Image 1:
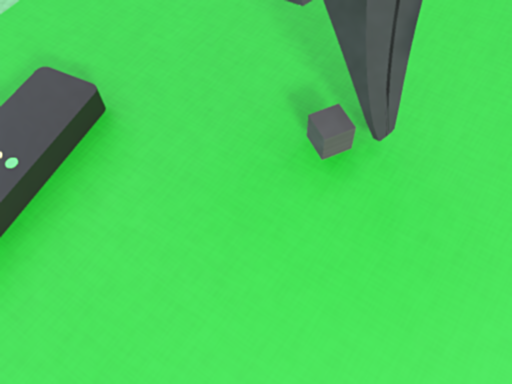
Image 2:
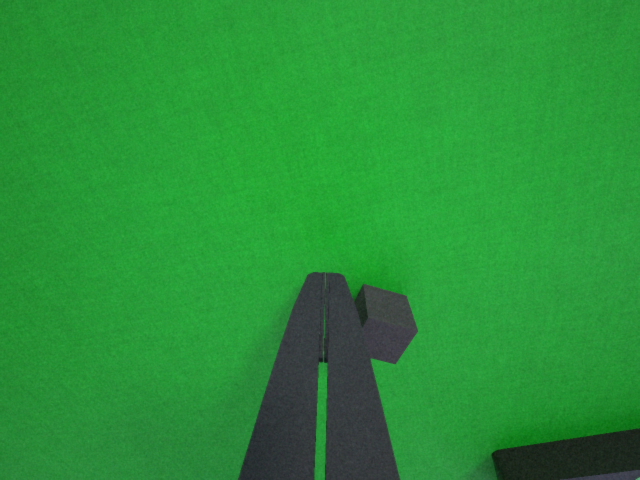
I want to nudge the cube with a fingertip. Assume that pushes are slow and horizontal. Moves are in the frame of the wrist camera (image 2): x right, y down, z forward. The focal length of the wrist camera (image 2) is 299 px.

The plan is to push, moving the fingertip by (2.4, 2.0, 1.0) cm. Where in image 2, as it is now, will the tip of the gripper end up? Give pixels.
(381, 317)

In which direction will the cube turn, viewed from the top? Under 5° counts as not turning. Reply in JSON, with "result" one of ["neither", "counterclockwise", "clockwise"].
{"result": "clockwise"}

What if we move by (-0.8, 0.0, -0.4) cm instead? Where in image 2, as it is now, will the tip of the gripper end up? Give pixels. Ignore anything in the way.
(304, 276)

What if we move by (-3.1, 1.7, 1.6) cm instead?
(256, 309)

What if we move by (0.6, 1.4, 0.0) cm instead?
(340, 311)
